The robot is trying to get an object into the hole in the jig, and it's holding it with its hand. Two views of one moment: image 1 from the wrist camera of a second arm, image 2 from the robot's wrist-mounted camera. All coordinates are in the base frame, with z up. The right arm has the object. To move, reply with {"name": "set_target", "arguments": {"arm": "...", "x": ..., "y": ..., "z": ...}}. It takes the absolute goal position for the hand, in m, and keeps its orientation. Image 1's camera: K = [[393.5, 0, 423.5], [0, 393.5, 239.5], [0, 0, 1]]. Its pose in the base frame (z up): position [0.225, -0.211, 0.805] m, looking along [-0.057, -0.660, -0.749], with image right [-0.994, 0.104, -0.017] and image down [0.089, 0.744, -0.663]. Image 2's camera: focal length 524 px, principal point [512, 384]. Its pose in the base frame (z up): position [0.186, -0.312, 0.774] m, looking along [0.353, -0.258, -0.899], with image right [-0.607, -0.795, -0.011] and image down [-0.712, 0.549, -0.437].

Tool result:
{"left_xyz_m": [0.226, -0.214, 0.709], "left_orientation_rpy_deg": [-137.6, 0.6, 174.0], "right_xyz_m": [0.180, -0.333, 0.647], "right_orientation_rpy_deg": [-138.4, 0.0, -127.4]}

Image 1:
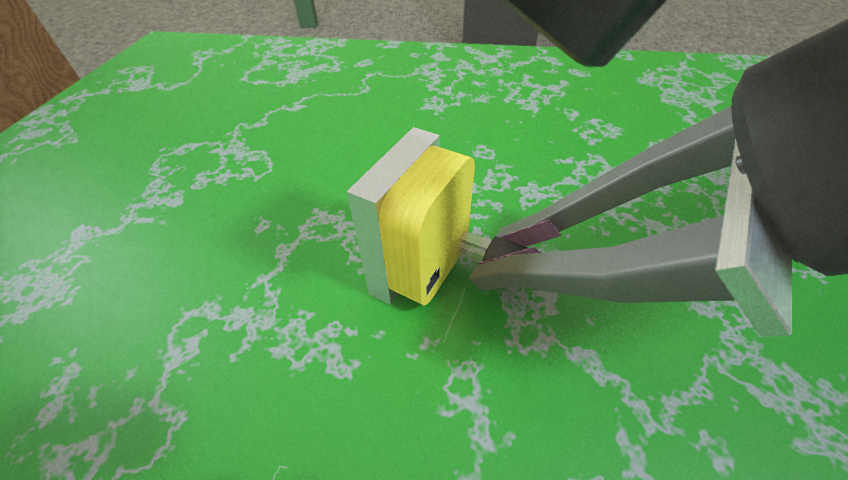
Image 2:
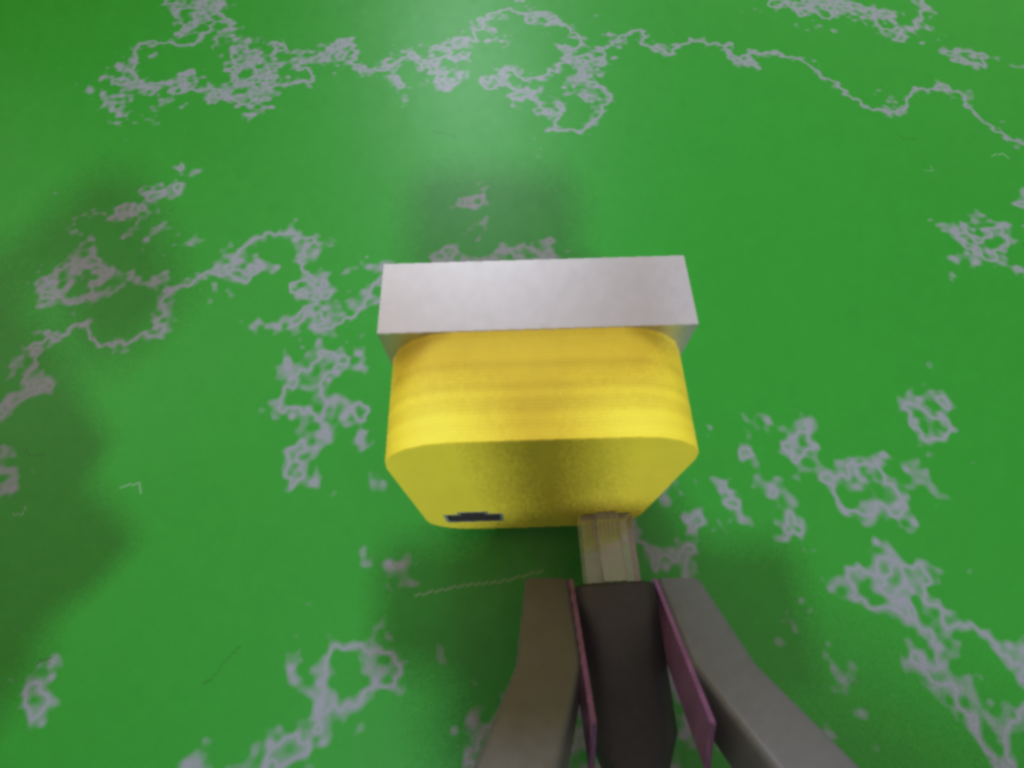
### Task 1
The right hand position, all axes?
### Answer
[0.180, -0.333, 0.647]
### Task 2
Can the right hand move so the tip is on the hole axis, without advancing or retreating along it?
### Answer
{"name": "set_target", "arguments": {"arm": "right", "x": 0.197, "y": -0.309, "z": 0.649}}
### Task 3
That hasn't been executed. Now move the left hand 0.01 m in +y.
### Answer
{"name": "set_target", "arguments": {"arm": "left", "x": 0.226, "y": -0.204, "z": 0.709}}
